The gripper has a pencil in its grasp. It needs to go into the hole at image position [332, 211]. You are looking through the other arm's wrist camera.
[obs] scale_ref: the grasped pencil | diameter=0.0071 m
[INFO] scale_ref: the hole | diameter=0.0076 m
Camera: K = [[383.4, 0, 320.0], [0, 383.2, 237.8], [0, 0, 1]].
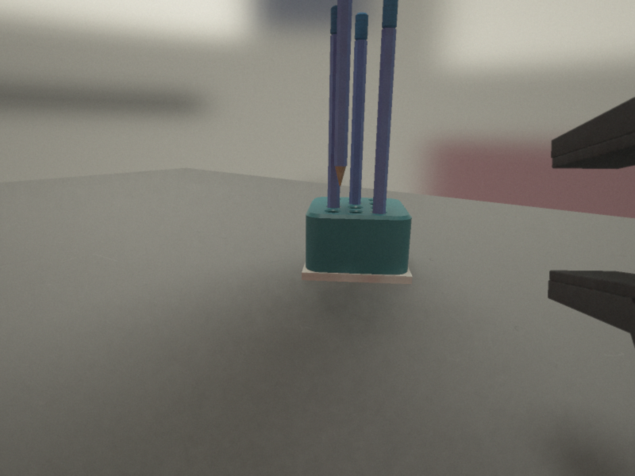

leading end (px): [340, 186]
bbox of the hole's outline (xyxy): [325, 209, 339, 212]
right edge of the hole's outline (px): [339, 211]
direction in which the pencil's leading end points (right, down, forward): [-0.01, 0.96, 0.27]
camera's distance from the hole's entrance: 21.2 cm
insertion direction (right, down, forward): [-0.01, 0.96, 0.27]
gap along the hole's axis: 13.5 mm
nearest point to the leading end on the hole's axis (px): [333, 186]
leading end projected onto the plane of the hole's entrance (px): [339, 210]

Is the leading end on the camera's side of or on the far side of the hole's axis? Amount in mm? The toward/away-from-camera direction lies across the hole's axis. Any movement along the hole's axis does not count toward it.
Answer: Can't tell exactly from this view: somewhere between 0.0 mm and 12.0 mm to the far side. I'd look again from closer, or from another side.

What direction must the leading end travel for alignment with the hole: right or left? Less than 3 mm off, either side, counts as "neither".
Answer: left
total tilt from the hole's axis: 0°
